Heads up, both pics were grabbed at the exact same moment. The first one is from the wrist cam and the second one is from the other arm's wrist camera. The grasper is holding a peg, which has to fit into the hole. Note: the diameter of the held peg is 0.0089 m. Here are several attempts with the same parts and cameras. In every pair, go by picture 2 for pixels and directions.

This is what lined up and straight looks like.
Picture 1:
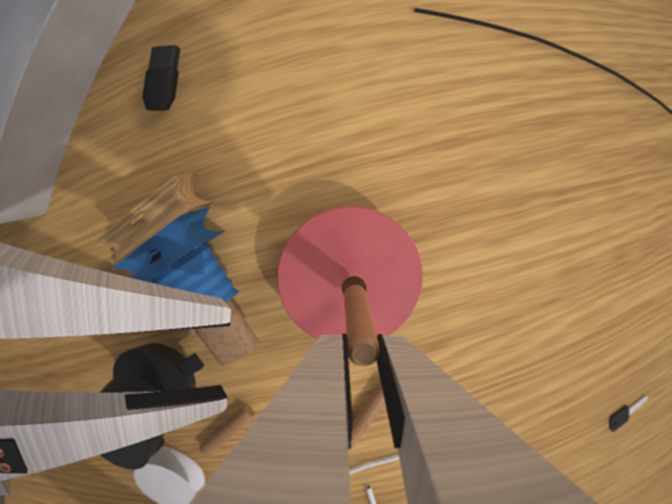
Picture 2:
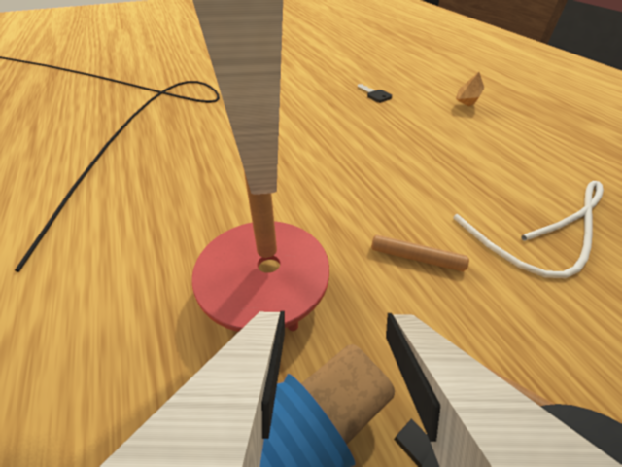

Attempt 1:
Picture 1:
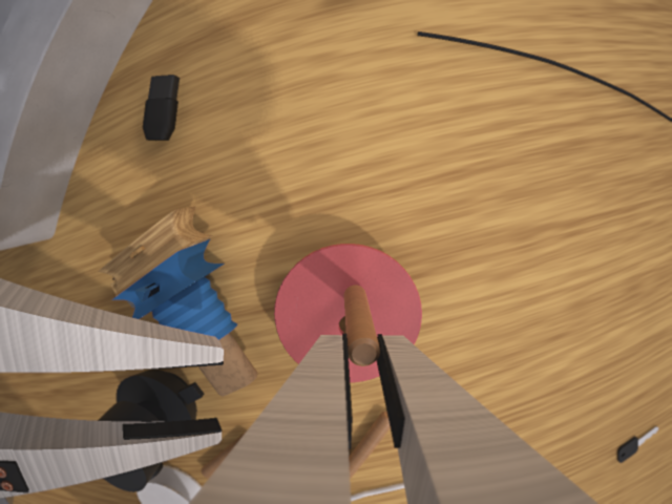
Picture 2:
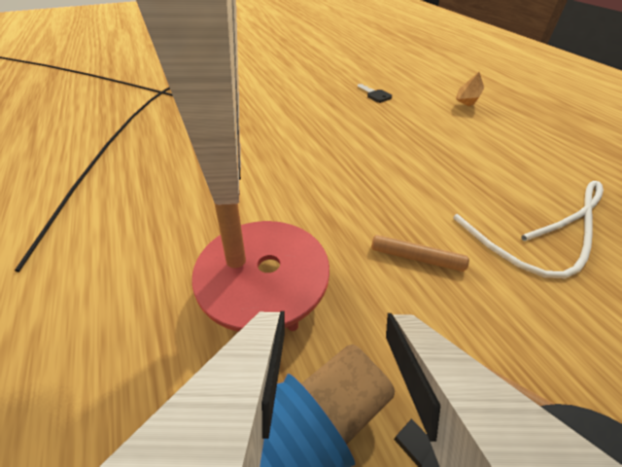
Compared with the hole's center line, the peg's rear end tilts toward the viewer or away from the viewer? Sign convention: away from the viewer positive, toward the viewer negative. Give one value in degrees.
3

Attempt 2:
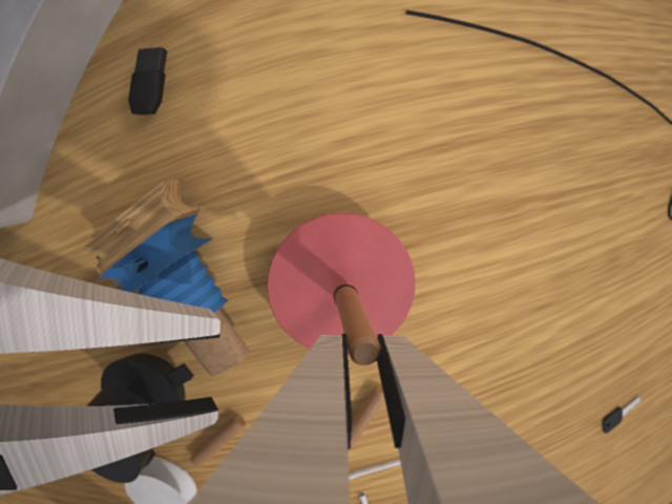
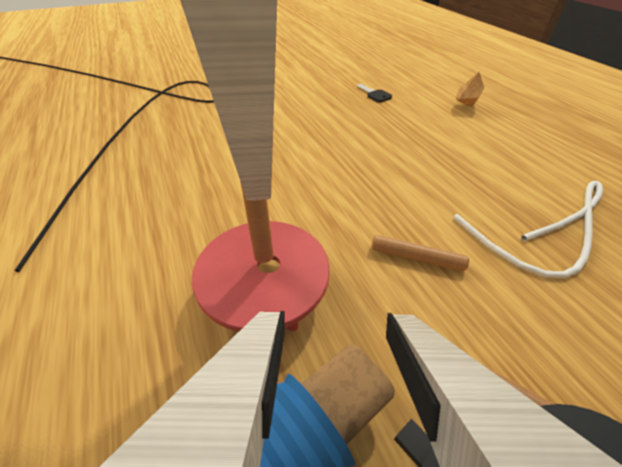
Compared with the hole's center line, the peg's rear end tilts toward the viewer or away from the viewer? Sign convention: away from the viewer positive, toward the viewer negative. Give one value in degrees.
2

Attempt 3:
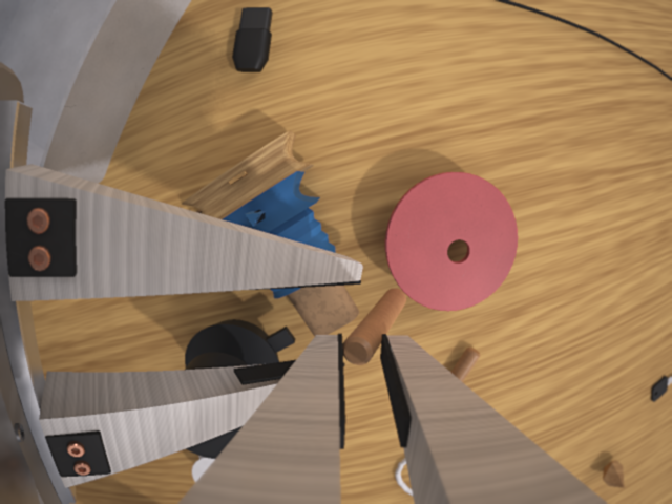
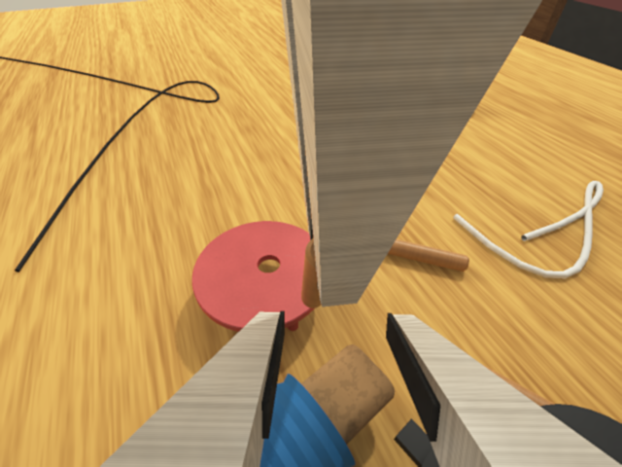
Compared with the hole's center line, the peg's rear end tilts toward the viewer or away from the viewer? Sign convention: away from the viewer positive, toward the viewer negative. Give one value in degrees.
-22

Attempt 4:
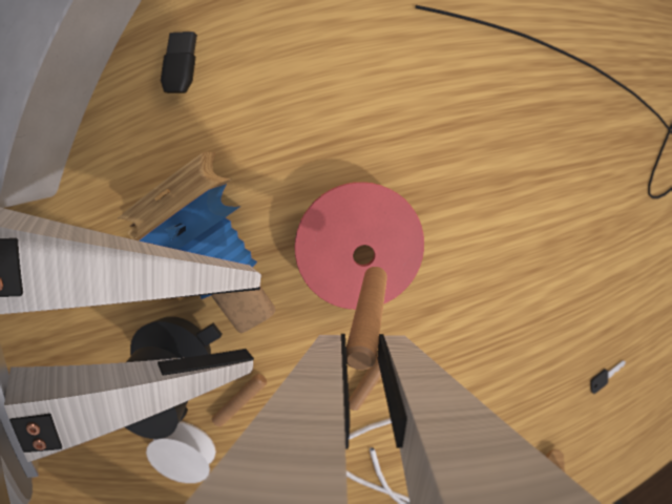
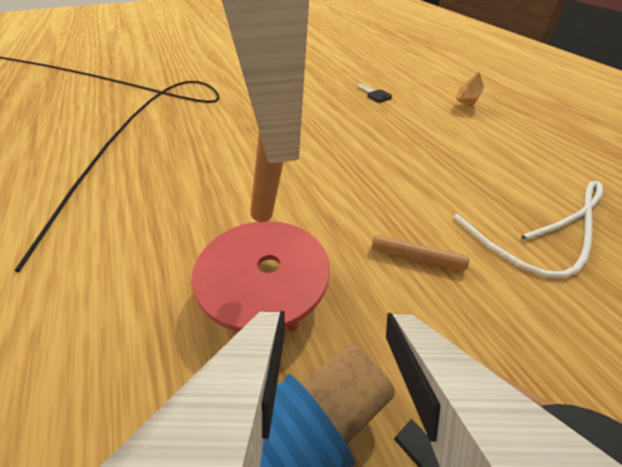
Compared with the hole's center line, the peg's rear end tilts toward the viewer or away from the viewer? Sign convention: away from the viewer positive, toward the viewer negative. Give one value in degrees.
-15

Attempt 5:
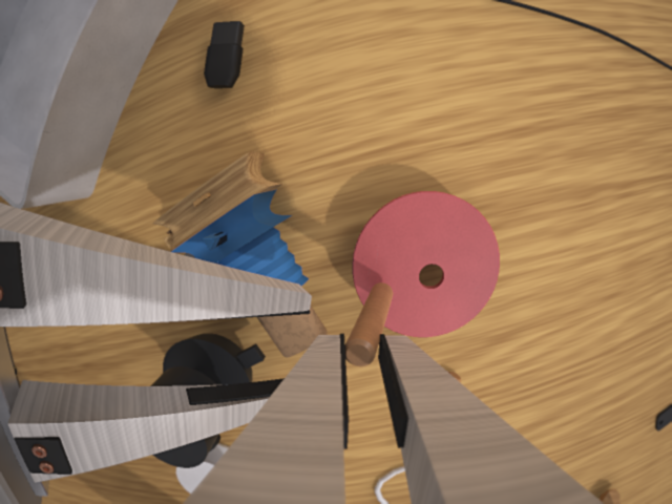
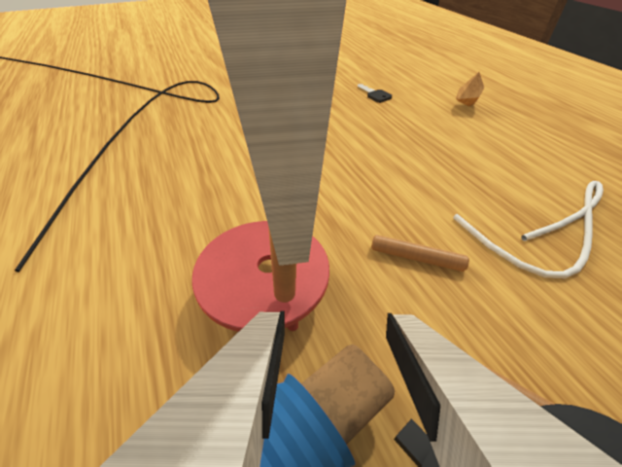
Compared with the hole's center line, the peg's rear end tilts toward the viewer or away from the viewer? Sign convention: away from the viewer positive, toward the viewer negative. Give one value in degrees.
-9
